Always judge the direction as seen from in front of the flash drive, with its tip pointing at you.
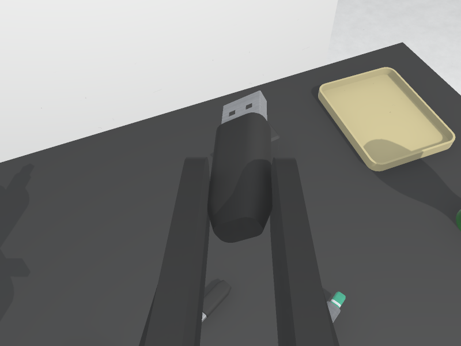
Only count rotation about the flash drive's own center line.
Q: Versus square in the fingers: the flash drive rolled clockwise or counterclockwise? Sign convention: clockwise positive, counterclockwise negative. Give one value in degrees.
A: 29
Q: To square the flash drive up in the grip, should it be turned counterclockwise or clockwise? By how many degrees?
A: Counterclockwise, 29°
